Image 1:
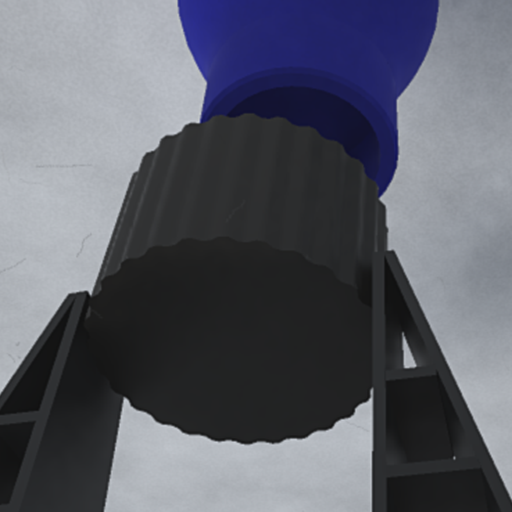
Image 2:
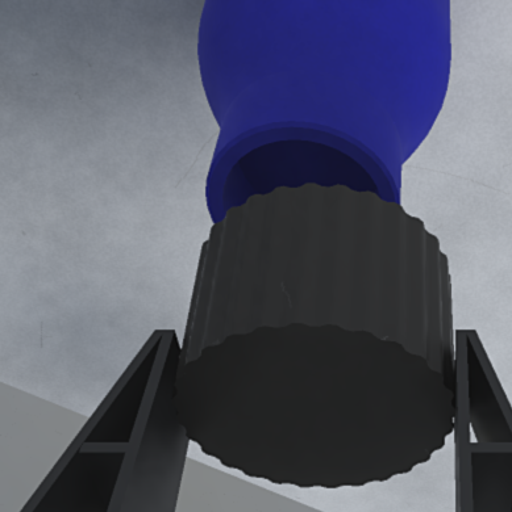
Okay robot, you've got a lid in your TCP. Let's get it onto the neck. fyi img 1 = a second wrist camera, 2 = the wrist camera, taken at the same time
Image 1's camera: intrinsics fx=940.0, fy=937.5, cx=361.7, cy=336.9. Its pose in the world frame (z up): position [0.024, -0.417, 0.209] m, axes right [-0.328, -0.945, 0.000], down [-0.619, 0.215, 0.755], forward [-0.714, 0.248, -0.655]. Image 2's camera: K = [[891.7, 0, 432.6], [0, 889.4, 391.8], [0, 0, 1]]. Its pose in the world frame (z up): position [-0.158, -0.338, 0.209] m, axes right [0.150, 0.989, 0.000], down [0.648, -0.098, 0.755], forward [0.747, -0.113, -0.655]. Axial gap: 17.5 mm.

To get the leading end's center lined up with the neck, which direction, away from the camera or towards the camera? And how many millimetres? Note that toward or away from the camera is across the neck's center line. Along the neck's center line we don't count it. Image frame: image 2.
0.1 mm towards
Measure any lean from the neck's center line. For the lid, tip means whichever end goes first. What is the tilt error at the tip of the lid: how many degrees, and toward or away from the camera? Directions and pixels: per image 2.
3° toward the camera
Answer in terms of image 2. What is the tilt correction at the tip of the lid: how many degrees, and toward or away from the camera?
3° away from the camera
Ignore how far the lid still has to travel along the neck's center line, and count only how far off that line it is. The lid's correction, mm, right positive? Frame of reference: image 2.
-5.4 mm
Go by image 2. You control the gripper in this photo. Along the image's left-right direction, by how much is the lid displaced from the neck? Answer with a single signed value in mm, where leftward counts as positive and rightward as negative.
-5.4 mm
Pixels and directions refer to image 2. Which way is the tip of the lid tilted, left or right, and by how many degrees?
Left, 2 degrees
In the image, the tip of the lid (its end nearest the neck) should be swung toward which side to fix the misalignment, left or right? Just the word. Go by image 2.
right
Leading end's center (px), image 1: x=257, y=226
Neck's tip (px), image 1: x=297, y=156
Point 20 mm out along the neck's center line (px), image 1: x=292, y=238
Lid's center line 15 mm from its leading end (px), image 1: x=246, y=292
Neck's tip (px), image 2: x=303, y=208
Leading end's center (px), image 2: x=326, y=281
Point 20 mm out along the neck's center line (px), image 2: x=291, y=286
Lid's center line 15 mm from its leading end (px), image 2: x=321, y=352
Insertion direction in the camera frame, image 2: [0.00, -0.76, 0.66]
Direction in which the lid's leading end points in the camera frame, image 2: [-0.02, -0.80, 0.60]
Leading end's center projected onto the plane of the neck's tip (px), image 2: x=334, y=214
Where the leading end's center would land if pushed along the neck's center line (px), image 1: x=265, y=155
